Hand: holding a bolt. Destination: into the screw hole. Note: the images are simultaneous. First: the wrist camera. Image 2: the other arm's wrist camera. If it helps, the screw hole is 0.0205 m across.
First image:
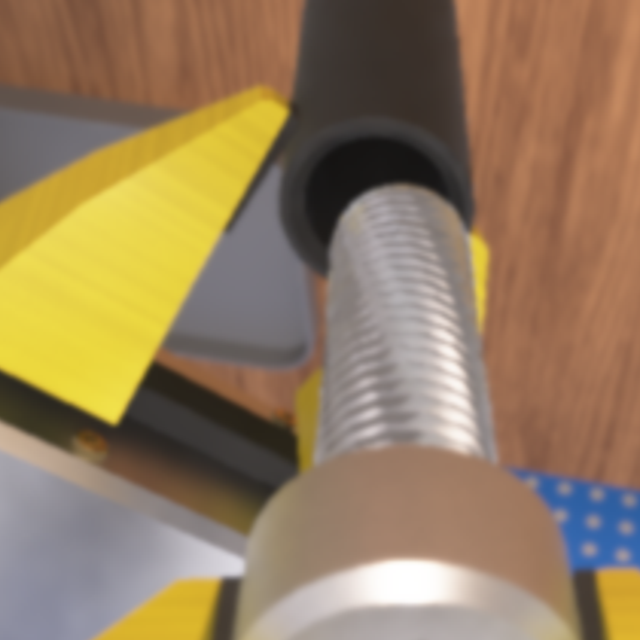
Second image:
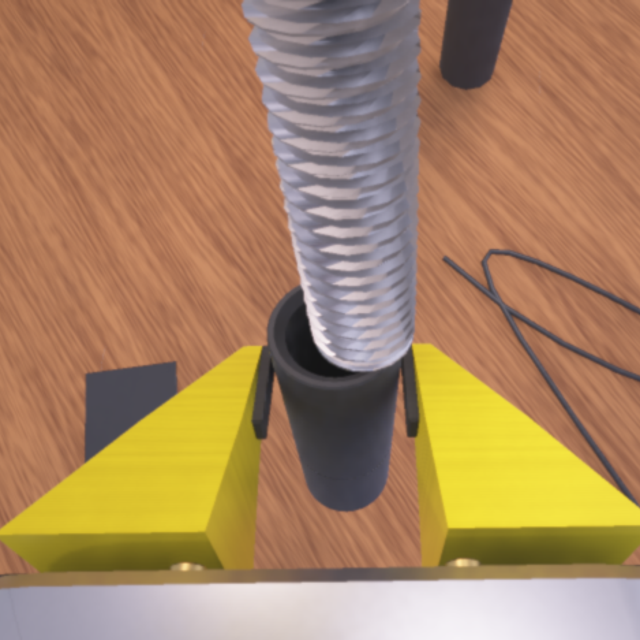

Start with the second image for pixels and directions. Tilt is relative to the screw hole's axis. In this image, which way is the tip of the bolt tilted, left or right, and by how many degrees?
Right, 3 degrees

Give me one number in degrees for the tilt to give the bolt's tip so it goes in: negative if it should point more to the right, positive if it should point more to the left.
+3°
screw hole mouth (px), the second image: [335, 327]
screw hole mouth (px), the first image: [377, 212]
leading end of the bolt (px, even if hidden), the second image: [364, 332]

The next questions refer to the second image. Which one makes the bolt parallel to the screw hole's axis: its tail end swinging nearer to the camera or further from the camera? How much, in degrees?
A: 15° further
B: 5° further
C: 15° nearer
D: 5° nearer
D

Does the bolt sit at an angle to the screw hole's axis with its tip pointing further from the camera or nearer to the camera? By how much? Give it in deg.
5° nearer
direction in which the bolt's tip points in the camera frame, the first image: [-0.06, -0.64, 0.76]
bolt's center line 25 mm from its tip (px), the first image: [403, 336]

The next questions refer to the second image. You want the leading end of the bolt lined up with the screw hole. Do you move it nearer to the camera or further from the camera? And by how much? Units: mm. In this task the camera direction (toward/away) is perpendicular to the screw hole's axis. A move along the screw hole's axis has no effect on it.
2.2 mm further
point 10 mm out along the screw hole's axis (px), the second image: [333, 296]
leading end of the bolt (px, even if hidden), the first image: [401, 248]
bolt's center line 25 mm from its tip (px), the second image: [354, 232]
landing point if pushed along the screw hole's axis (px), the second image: [364, 335]
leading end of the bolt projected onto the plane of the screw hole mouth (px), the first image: [401, 244]
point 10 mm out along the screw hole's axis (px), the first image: [376, 251]

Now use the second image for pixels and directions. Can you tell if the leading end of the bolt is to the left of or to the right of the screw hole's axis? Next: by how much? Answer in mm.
5.6 mm right

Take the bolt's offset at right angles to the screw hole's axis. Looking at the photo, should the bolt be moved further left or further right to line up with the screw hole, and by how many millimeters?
Further left, 5.6 mm
